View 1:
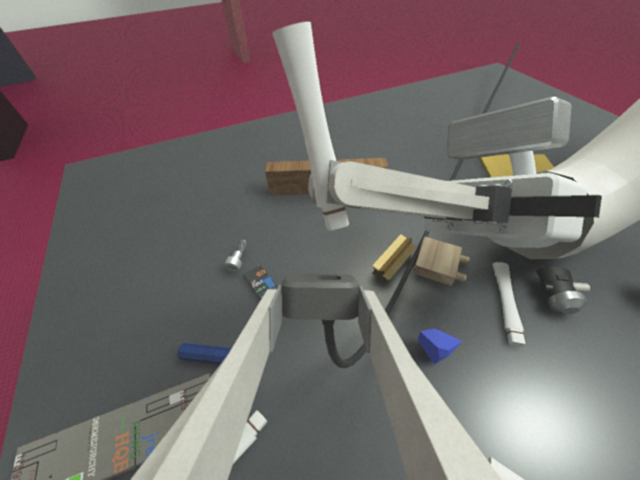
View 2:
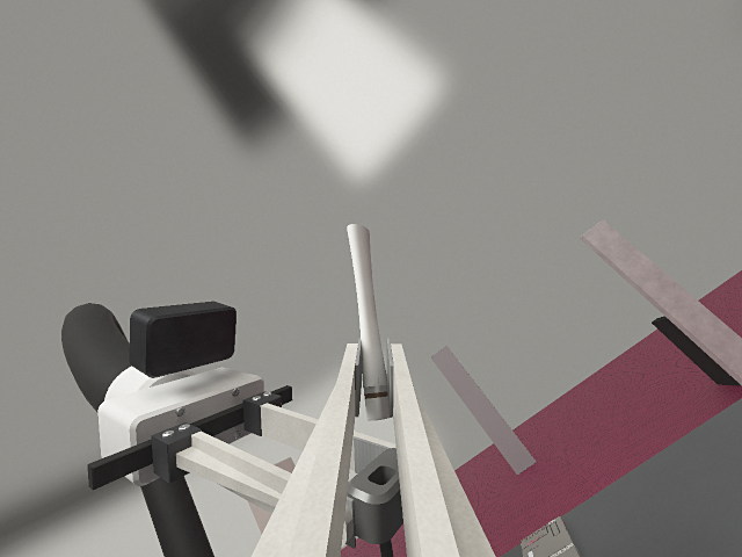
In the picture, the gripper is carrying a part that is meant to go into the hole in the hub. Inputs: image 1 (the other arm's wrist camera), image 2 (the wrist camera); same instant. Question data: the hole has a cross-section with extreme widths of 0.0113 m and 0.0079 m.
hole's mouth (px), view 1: (328, 277)
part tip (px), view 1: (337, 226)
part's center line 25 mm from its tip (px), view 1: (324, 171)
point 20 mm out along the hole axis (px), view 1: (329, 234)
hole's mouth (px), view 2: (382, 474)
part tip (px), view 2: (379, 419)
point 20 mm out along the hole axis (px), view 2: (381, 423)
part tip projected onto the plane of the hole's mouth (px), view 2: (381, 481)
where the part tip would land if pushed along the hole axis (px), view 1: (336, 276)
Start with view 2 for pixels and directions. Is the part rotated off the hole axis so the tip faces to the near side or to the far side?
near side
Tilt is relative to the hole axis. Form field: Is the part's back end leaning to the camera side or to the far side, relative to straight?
The back end leans 21° to the far side.
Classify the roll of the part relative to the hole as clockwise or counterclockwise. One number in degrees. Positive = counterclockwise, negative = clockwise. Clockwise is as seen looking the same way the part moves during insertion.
6
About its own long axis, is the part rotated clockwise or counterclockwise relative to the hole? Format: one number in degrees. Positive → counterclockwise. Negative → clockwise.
6
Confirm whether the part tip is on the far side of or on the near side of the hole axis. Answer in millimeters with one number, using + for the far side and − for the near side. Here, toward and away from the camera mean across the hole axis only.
-4.0
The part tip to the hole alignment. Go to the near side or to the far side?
far side
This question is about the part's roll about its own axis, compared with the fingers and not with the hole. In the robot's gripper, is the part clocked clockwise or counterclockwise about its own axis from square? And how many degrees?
30 degrees clockwise
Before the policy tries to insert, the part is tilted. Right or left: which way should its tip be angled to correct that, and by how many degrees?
Left, 6 degrees
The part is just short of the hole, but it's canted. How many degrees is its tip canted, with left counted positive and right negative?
-6°
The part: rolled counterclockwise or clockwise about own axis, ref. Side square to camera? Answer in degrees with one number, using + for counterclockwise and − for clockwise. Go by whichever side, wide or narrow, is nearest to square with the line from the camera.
-29
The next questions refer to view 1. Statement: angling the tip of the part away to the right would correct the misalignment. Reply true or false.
false
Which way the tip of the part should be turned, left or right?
It should be turned to the left.
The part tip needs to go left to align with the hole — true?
yes
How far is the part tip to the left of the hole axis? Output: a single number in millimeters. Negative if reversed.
-3.5
